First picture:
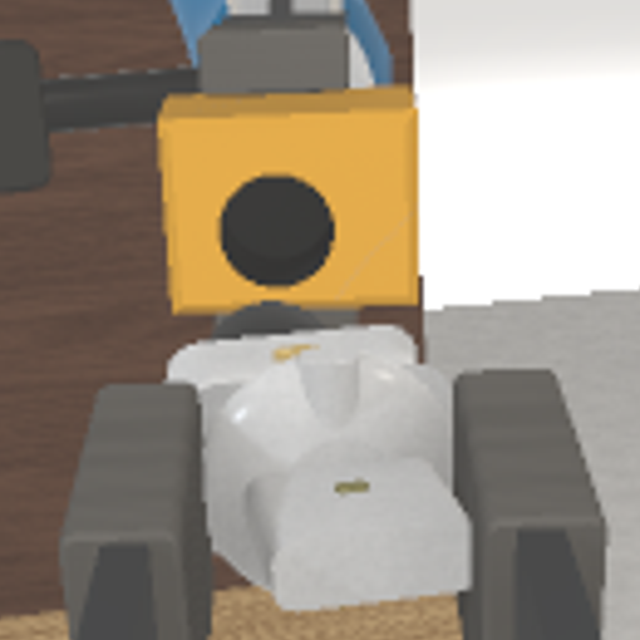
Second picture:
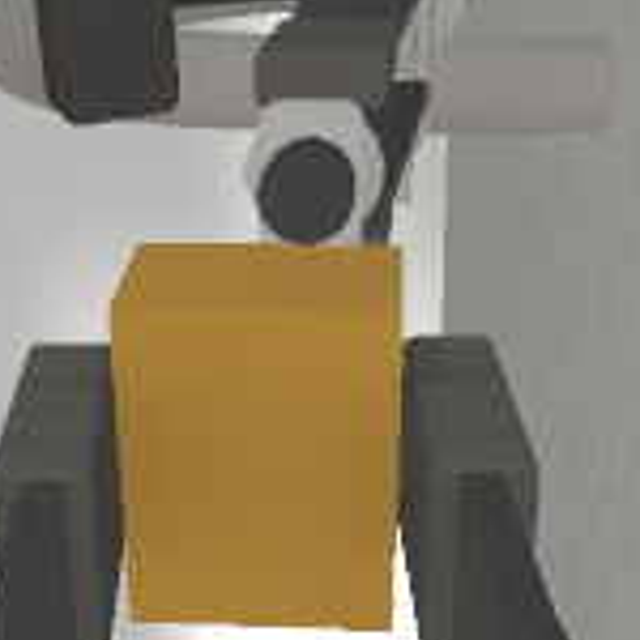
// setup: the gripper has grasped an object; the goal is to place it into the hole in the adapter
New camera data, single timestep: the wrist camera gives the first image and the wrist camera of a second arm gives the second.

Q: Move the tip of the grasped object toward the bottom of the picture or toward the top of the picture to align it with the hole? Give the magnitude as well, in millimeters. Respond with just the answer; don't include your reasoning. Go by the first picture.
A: down, 2.0 mm
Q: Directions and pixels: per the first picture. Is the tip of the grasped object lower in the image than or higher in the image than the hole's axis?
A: higher
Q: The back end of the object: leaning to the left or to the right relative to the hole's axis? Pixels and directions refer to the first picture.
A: right
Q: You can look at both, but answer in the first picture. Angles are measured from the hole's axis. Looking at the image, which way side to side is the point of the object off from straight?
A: Left
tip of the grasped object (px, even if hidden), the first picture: (268, 366)
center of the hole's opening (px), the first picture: (276, 231)
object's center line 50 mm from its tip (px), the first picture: (367, 548)
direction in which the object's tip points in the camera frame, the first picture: [-0.18, -0.40, 0.90]
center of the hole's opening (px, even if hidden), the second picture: (290, 374)
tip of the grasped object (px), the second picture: (305, 196)
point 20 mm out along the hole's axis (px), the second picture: (300, 308)
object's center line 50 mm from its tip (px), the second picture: (317, 162)
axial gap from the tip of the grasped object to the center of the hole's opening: 65.6 mm
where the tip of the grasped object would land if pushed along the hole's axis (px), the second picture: (273, 375)
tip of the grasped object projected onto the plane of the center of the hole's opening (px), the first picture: (276, 218)
